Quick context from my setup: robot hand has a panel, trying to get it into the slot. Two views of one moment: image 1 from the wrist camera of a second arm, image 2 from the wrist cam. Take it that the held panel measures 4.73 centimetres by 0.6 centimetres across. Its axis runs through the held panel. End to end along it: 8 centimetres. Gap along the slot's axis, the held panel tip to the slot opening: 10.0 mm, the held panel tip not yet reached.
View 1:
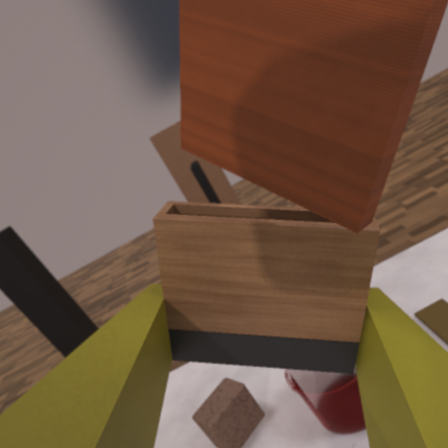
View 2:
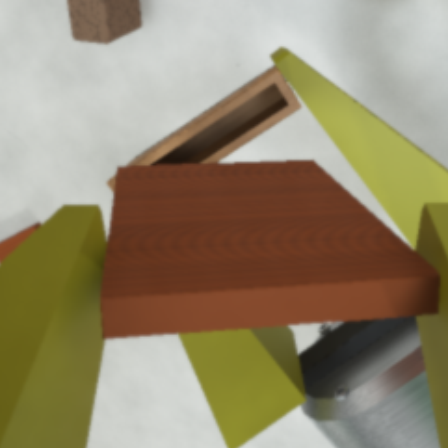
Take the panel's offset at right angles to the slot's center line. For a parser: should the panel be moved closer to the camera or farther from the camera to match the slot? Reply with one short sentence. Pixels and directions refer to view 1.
It should be moved farther from the camera.

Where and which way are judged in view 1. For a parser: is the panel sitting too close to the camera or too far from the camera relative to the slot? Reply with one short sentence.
It is too close to the camera.

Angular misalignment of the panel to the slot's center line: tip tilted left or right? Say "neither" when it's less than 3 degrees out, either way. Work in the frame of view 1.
Left

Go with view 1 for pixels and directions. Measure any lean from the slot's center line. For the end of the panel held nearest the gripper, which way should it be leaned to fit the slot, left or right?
left

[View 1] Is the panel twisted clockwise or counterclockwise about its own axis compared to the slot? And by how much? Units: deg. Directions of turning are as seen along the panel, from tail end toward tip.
Clockwise, 33 degrees

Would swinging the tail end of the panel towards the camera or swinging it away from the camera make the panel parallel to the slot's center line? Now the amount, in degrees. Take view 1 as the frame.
Away, 8 degrees

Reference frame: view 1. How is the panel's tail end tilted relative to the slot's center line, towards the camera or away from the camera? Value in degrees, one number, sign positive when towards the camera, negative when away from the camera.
8

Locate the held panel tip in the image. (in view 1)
(267, 182)

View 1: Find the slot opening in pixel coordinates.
(266, 213)

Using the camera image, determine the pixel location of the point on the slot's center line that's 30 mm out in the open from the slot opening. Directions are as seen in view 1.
(270, 74)

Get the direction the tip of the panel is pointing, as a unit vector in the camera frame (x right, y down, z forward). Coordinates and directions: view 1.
[-0.13, 0.77, 0.63]

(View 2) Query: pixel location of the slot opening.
(202, 145)

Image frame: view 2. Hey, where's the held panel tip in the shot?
(217, 174)

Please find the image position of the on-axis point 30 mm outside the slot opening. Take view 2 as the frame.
(190, 165)

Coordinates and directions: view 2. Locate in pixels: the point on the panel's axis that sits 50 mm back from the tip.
(246, 238)

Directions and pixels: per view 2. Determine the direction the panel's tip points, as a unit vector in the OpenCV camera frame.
[-0.18, -0.25, 0.95]

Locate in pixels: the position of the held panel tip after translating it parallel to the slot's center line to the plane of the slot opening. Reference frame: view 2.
(220, 167)

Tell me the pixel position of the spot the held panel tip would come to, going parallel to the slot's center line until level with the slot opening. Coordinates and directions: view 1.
(266, 225)
